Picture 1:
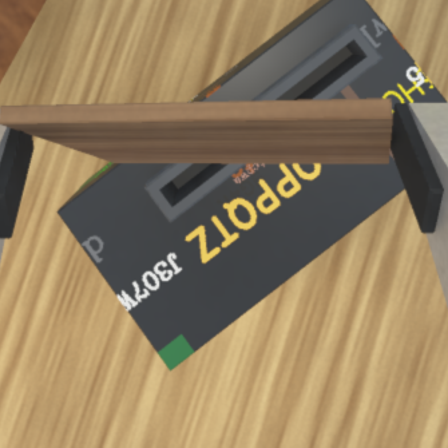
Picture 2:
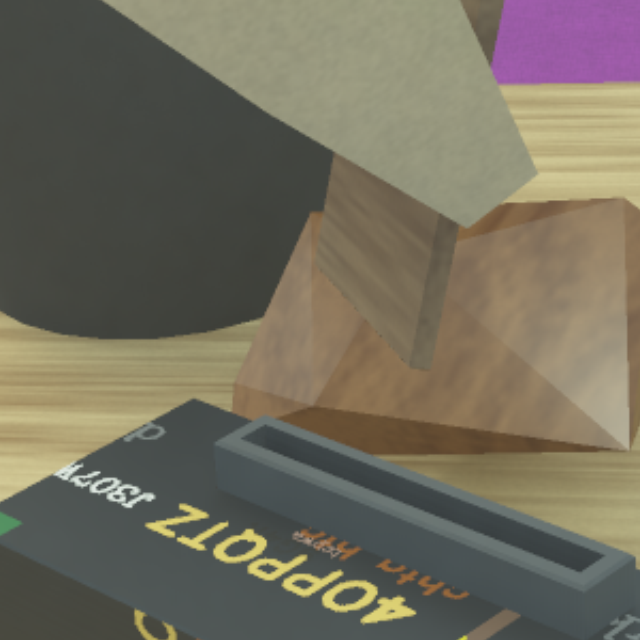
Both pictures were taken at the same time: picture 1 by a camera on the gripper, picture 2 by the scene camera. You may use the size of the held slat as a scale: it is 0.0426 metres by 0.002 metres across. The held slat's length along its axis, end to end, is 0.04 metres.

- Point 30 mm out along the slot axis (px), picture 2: [400, 217]
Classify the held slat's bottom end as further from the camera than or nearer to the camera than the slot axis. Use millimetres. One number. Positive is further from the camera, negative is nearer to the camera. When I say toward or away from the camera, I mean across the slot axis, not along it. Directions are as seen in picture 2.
3
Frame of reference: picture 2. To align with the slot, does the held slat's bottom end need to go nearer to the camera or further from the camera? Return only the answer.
Nearer
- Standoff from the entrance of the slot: 19 mm
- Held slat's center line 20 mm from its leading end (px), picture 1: [219, 138]
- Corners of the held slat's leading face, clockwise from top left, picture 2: [313, 265], [332, 267], [430, 371], [408, 368]
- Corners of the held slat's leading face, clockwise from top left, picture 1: [115, 150], [387, 149], [388, 163], [114, 163]
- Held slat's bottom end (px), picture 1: [245, 156]
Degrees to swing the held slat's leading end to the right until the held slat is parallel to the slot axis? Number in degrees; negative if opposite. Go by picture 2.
13
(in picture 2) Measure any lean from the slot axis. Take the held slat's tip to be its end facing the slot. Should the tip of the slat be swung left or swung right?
It should be swung right.
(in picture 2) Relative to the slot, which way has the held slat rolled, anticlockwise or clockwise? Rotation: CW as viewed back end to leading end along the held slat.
Clockwise
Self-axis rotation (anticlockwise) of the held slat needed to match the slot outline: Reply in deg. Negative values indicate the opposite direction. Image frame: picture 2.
37
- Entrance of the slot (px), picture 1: [263, 123]
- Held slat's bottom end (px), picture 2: [367, 313]
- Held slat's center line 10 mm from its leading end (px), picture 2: [386, 213]
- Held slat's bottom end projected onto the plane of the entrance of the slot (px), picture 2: [375, 480]
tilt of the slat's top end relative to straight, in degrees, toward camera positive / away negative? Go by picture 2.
-14°
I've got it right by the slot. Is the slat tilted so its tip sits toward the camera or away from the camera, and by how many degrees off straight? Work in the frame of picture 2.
Tip toward the camera, 14°
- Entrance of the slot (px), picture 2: [412, 493]
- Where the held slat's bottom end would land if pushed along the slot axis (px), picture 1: [242, 139]
